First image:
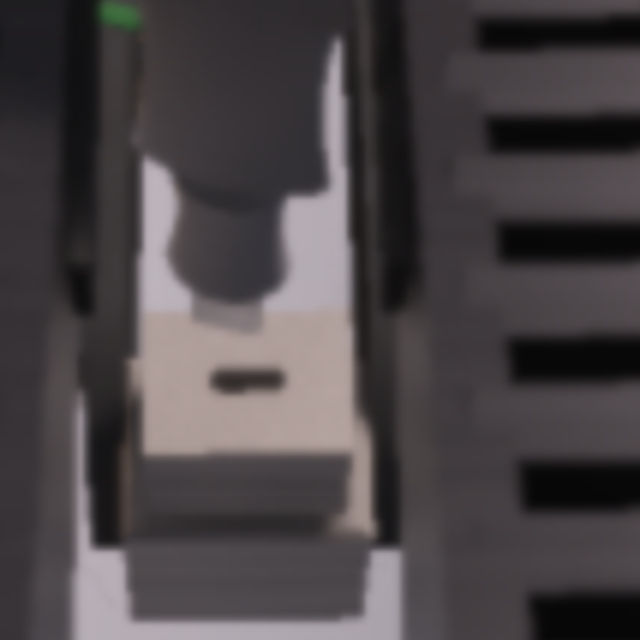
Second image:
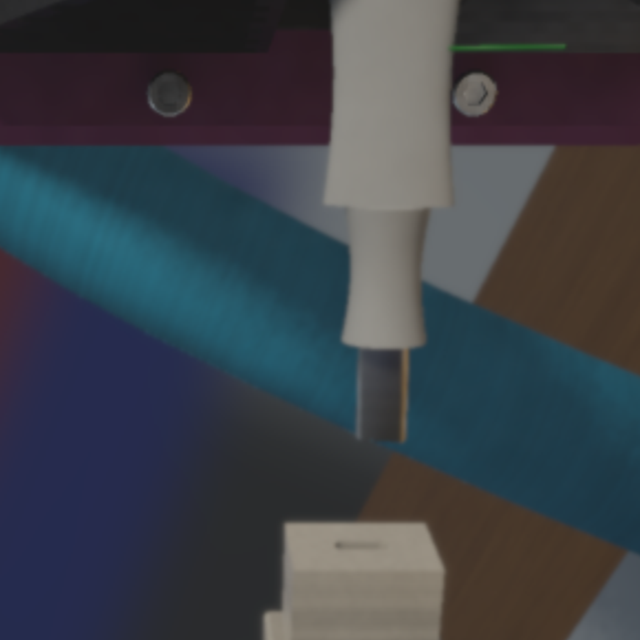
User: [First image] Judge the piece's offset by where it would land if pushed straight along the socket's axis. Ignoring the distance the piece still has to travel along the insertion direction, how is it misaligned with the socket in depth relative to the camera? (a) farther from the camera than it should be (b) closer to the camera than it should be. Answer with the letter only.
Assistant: b
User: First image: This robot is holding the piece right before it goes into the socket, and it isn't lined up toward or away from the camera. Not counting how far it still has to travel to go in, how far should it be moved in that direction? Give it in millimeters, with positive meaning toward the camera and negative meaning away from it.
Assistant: -1 mm
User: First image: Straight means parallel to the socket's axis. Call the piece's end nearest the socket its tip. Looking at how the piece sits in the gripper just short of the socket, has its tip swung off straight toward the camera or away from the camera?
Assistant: Its tip has swung 3° away from the camera.
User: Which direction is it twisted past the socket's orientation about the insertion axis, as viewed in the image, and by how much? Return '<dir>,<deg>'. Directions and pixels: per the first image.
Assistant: clockwise,15
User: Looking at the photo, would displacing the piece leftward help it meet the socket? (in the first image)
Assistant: No
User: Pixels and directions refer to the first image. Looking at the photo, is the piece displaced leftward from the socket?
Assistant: Yes
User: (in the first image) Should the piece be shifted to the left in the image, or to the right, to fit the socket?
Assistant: It should be shifted to the right.
